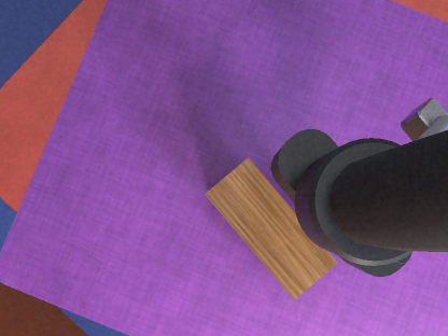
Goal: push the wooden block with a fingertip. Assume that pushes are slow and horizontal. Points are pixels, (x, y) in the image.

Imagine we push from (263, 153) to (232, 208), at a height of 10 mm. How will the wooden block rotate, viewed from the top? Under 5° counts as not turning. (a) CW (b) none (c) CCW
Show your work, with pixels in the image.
In the image, it goes mostly down.
The center of mass is at (268, 226).
The push's line passes left of the center of mass.
Pushing down, left of the center of mass, turns it counterclockwise.
Answer: c
